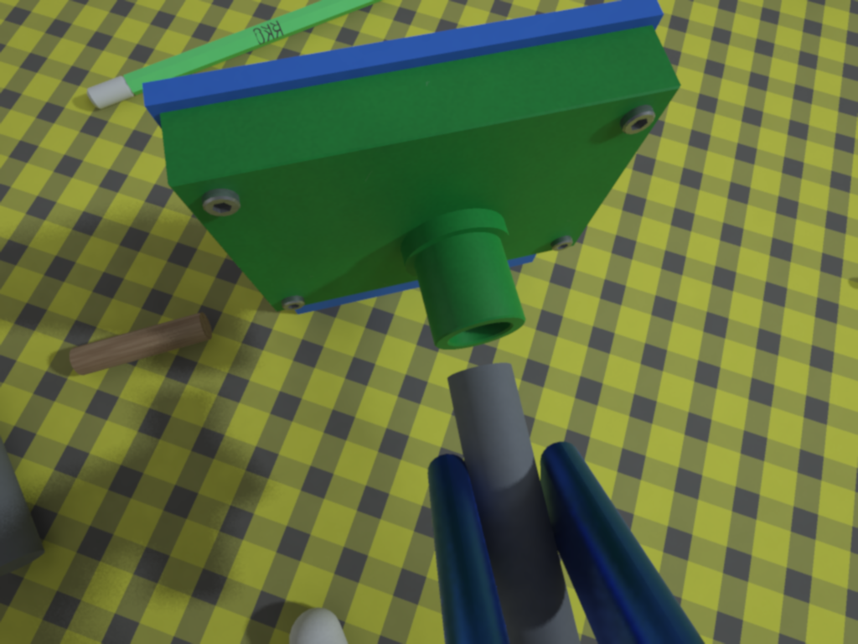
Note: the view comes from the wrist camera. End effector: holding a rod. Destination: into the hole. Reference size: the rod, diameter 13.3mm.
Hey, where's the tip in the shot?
[479, 372]
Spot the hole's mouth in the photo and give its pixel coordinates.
[480, 334]
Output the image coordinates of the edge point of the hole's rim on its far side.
[482, 341]
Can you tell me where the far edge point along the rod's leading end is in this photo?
[481, 377]
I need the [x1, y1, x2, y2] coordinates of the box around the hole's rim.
[449, 322, 511, 345]
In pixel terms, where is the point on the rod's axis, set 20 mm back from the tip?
[502, 473]
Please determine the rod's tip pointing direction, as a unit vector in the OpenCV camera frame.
[-0.19, -0.94, 0.28]
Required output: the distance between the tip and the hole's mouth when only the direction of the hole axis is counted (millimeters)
8
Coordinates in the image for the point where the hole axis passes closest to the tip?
[491, 371]
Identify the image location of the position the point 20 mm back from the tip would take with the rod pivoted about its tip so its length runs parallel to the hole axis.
[507, 472]
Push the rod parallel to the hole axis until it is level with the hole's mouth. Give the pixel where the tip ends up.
[468, 334]
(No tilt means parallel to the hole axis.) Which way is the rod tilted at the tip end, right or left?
Right
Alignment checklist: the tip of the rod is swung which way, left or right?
right
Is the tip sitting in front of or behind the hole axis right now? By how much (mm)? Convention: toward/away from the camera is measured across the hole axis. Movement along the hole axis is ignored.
3 mm in front
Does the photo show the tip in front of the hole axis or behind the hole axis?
in front
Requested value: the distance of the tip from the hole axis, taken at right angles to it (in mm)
4
